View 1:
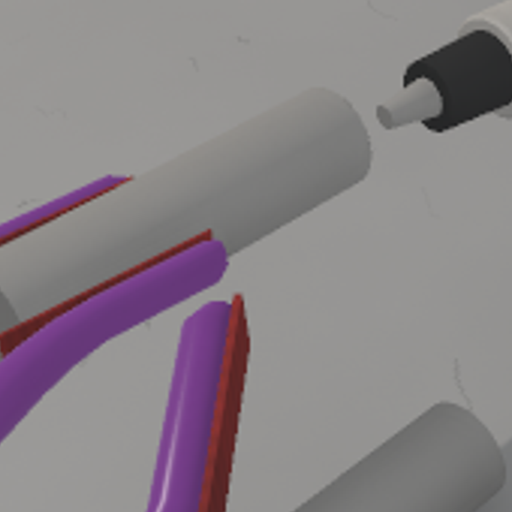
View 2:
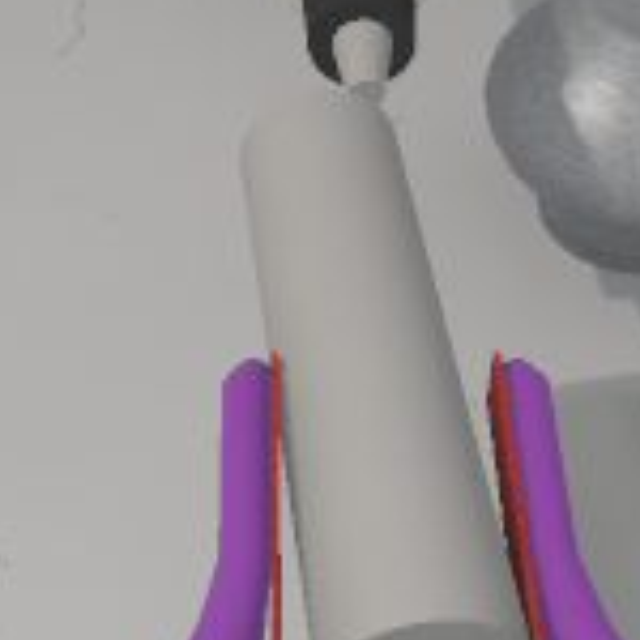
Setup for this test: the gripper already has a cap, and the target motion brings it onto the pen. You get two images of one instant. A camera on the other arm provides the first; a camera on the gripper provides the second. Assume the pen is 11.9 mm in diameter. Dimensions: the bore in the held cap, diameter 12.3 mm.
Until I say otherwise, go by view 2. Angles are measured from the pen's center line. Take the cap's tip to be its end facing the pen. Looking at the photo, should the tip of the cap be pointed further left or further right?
It should be pointed further right.
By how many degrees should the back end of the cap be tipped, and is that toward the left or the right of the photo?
6°, toward the left.
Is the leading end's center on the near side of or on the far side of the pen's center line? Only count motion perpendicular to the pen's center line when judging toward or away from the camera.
Far side
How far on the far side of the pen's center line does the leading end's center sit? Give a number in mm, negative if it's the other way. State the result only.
2
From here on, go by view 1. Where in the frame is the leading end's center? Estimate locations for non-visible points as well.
(335, 135)
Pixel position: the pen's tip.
(384, 117)
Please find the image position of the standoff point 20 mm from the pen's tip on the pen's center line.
(267, 171)
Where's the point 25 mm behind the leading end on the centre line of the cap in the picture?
(196, 210)
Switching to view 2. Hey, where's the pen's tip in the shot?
(366, 95)
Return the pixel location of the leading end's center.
(318, 151)
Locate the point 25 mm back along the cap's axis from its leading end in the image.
(357, 345)
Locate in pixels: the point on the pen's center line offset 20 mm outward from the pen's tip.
(378, 239)
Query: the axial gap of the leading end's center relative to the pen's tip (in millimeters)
5
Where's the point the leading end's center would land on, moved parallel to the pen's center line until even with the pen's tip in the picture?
(316, 115)
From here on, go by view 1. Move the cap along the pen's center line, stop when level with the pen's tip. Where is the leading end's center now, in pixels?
(364, 121)
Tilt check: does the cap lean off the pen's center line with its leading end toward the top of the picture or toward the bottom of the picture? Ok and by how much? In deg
3° up
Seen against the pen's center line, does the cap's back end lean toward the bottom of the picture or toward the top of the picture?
Down
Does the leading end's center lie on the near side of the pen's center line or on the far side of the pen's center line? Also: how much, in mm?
5 mm to the far side
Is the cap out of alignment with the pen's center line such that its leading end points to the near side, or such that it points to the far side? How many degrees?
5° to the far side
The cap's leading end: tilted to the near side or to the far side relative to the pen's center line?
Far side
